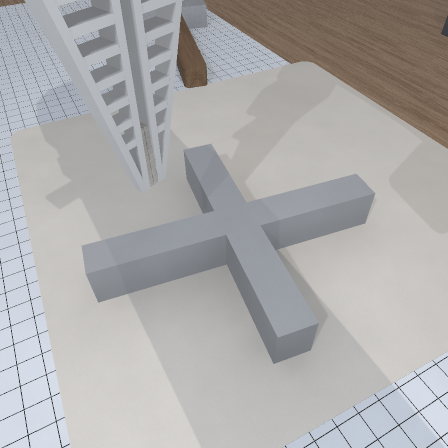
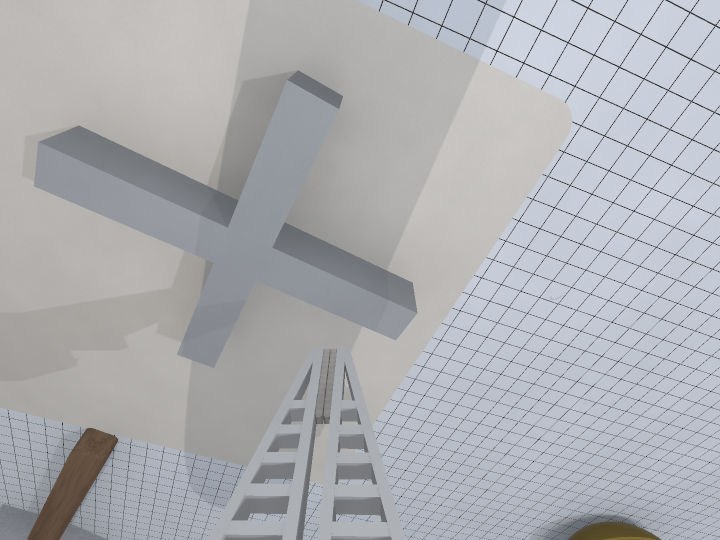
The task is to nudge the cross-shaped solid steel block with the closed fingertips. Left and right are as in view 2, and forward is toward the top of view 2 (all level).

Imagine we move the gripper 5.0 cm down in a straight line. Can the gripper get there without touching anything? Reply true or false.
false
